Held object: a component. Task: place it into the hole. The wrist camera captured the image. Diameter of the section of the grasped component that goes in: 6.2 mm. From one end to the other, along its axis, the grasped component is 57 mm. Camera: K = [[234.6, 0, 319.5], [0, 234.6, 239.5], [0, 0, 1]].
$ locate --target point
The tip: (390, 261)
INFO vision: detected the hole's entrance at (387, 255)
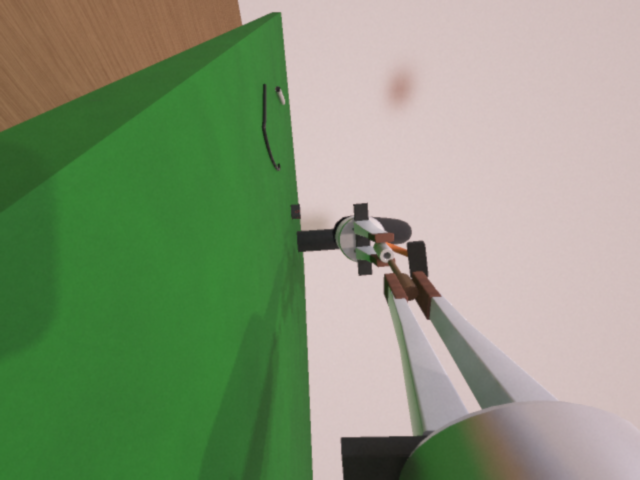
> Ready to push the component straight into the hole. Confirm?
No. Tilt the component's back end 4° to the right, pivoting on its tip. Shift the component 1.4 mm toward the top of the picture. Then slide it straight in.
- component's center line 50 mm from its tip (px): (406, 288)
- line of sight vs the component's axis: 28°
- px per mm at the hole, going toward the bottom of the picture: 0.9
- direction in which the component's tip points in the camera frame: [0.04, -0.33, 0.94]
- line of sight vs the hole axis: 29°
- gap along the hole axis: 11.4 mm
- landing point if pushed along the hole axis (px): (387, 257)
